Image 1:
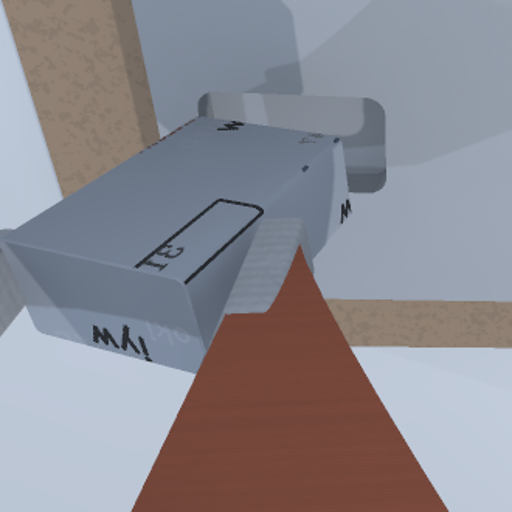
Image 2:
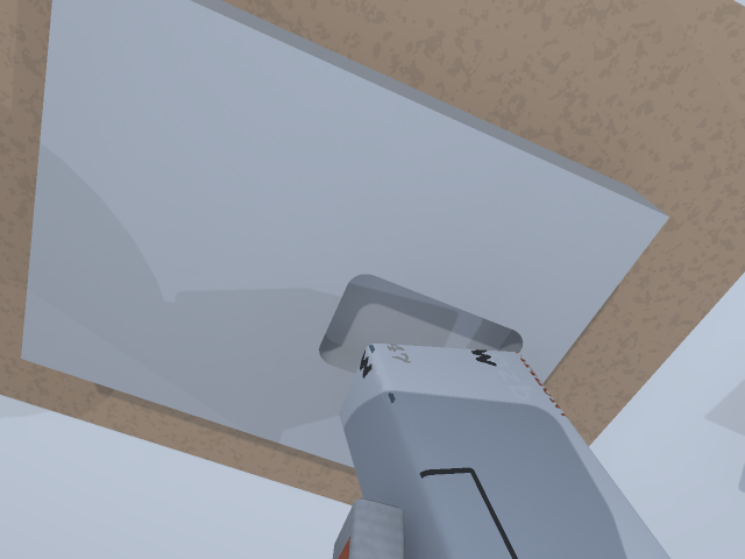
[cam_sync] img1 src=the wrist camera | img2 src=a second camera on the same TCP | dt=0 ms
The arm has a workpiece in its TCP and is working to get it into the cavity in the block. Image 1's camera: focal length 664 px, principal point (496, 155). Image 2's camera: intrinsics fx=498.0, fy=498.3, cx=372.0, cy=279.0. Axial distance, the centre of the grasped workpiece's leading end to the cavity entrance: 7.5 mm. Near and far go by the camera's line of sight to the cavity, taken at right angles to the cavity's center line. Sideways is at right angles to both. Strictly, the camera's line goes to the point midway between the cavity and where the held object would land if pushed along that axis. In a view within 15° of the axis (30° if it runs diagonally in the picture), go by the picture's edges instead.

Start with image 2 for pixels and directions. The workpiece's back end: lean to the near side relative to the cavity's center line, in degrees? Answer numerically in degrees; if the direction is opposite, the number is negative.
-10
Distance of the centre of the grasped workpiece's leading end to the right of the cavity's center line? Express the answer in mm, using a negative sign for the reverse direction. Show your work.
Leading end at (431, 383), cavity at (419, 348)
Gap along the axis ≈ 7.5 mm
Pushed straight in, it lands at (429, 353)
Its miss has a component of 9.3 px right
Scale that way ≈ 6.15 px/mm
Offset = 9.3 / 6.15 = 1.5 mm
=> 1.5
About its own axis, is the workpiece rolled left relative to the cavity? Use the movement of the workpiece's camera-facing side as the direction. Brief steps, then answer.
Across its leading end, its midline runs from (351, 381) to (501, 385)
Matched to the cavity, that would run from (354, 375) to (498, 389)
So it's rolled about 5° left
=> yes
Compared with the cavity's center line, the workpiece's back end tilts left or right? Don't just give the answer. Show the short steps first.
Leading end at (431, 383)
20 mm back along its center line: (493, 506)
If it were straight, that would be at (441, 497)
The difference has a component of 52.0 px right
At about 8.62 px/mm, that's 52.0 / 8.62 = 6.0 mm
Its back end leans asin(6.0 / 20) = 17° that way, so its leading end points left
=> right
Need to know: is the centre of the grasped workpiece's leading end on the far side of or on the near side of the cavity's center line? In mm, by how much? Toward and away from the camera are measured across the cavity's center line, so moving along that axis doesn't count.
1.2 mm to the far side
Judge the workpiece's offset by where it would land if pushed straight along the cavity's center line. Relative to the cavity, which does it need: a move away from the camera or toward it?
toward
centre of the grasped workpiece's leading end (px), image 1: (273, 166)
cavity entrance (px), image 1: (295, 145)
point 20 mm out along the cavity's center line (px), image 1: (266, 214)
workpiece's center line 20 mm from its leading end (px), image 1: (187, 238)
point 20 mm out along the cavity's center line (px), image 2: (425, 441)
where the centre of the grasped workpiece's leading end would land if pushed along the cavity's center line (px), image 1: (284, 143)
